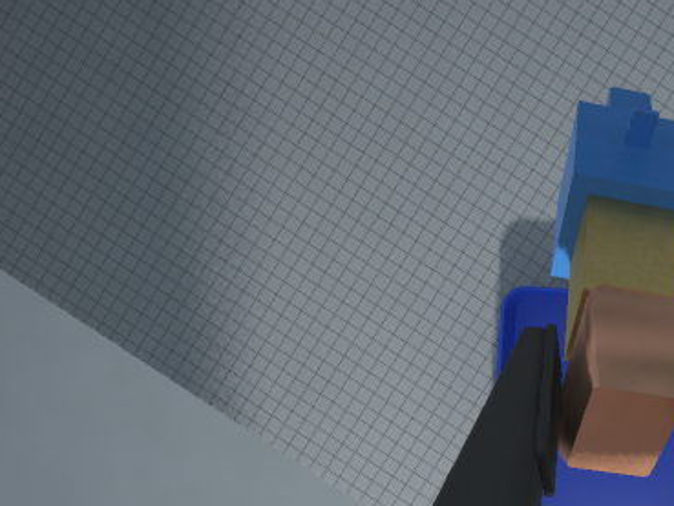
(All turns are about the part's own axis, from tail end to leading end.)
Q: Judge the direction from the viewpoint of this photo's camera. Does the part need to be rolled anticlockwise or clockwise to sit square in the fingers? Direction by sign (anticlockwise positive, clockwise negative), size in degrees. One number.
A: 14

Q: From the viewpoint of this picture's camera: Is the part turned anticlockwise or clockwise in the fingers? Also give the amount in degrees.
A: clockwise, 14 degrees
